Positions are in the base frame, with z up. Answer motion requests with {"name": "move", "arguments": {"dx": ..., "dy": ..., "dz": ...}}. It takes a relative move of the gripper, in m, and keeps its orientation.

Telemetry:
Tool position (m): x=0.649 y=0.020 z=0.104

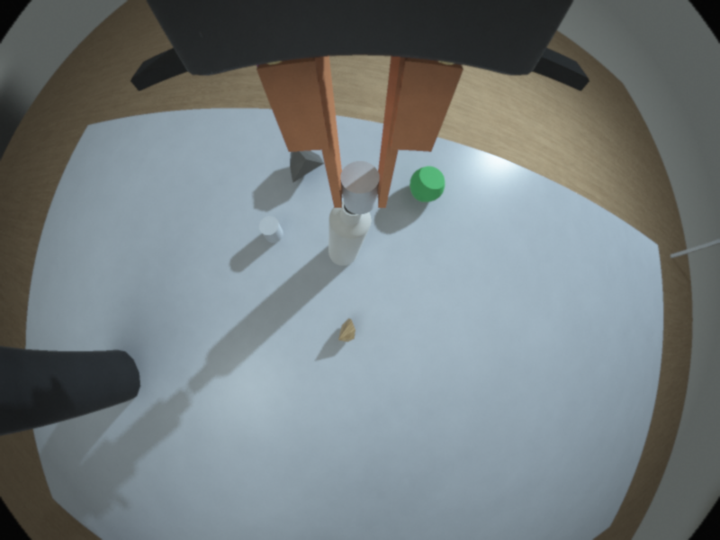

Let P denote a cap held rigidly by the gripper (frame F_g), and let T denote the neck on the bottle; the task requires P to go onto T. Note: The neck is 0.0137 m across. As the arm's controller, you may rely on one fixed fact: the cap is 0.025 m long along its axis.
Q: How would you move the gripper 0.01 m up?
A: {"name": "move", "arguments": {"dx": 0.000, "dy": 0.000, "dz": 0.010}}
